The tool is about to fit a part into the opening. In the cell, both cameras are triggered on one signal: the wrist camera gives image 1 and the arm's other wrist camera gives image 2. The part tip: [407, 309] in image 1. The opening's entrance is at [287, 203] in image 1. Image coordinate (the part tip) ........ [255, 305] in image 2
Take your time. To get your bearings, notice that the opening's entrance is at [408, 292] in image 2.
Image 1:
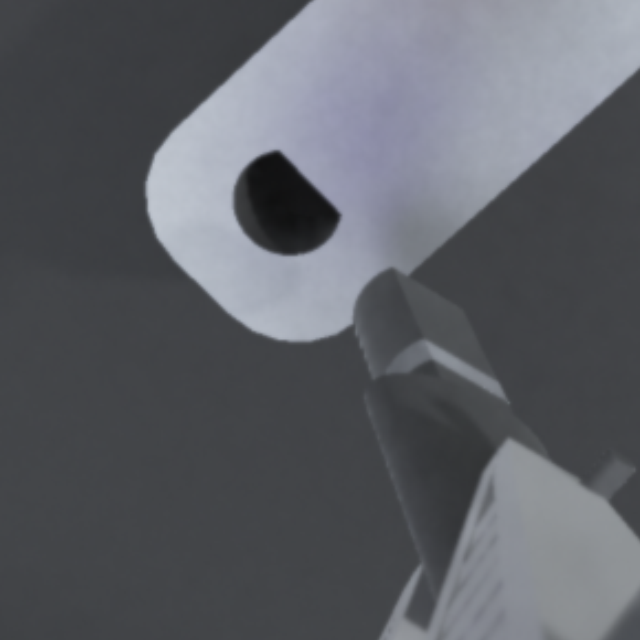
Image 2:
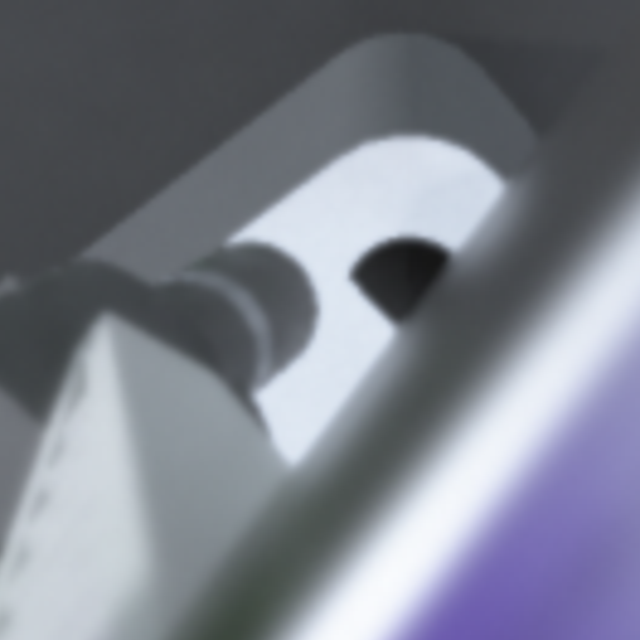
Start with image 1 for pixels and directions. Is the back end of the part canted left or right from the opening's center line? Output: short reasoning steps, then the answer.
Tip at [407, 309]
20 mm back along its center line: [472, 458]
If it were straight, that would be at [393, 390]
The difference has a component of 74.7 px right
At about 15.2 px/mm, that's 74.7 / 15.2 = 4.9 mm
Its back end leans asin(4.9 / 20) = 14° that way, so its tip points left
=> right

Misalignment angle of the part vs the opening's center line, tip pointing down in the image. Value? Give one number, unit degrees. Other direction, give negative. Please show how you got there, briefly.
Tip at [407, 309]
20 mm back along its center line: [472, 458]
If it were straight, that would be at [393, 390]
The difference has a component of 78.8 px down in the image
At about 14.2 px/mm, that's 78.8 / 14.2 = 5.5 mm
Its back end leans asin(5.5 / 20) = 16° that way, so its tip points up in the image
=> -16

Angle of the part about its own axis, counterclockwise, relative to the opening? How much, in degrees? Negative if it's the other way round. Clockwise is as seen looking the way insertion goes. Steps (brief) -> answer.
Across its tip, its midline runs from [381, 340] to [433, 278]
Matched to the opening, that would run from [376, 336] to [437, 282]
So it's rolled about 9° counterclockwise
=> 9

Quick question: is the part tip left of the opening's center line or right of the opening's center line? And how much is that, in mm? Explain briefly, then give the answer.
Tip at [407, 309], opening at [287, 203]
Gap along the axis ≈ 13.3 mm
Pushed straight in, it lands at [414, 269]
Its miss has a component of 122.2 px right
Scale that way ≈ 11.85 px/mm
Offset = 122.2 / 11.85 = 10.3 mm
=> 10.3 mm right

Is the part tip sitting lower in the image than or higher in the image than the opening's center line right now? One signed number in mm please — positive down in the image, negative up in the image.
6.0
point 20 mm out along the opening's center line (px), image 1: [253, 257]
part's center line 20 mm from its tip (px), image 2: [146, 382]
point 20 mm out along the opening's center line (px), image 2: [415, 447]
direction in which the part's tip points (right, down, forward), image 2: [0.29, -0.17, 0.94]
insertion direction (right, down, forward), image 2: [0.05, -0.46, 0.89]
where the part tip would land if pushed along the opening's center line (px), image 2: [265, 213]
